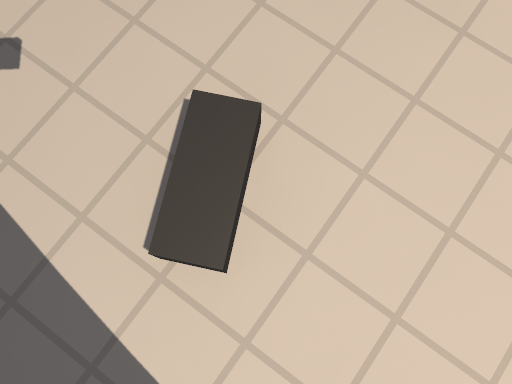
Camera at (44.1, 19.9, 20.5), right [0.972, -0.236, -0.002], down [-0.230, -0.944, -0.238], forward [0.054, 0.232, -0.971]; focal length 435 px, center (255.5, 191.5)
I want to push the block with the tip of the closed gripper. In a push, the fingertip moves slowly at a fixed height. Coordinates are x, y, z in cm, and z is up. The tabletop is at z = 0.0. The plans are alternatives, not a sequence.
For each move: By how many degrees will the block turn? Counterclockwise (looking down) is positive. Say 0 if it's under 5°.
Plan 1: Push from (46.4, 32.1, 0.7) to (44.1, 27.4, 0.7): 0
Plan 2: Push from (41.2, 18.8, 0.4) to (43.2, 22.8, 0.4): 11
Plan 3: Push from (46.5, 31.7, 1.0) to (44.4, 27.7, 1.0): 0
